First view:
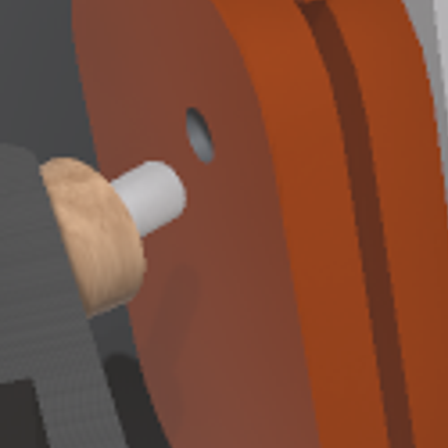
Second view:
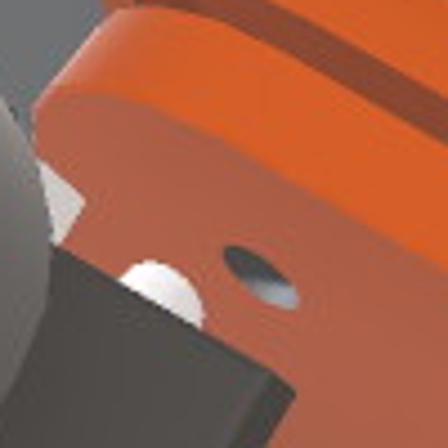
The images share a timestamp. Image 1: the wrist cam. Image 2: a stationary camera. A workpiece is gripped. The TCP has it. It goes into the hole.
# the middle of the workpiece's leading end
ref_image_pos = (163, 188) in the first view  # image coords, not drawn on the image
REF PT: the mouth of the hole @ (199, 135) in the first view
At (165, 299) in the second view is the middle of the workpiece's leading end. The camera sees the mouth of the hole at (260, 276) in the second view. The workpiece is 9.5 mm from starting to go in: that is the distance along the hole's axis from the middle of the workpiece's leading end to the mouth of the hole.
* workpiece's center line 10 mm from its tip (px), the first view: (90, 229)
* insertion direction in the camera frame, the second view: [0.57, -0.73, 0.38]
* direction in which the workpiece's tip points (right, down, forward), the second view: [0.53, -0.53, 0.66]
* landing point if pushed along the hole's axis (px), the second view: (249, 194)
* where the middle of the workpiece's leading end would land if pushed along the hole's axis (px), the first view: (249, 160)
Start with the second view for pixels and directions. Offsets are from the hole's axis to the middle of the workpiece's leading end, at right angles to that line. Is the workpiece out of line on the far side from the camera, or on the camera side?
On the camera side, 10.7 mm.
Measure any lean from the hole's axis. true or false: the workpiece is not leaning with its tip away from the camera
false
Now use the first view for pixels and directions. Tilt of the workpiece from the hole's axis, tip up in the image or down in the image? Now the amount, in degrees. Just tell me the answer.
9° up
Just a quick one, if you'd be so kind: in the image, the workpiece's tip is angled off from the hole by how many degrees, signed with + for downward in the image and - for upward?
-9°
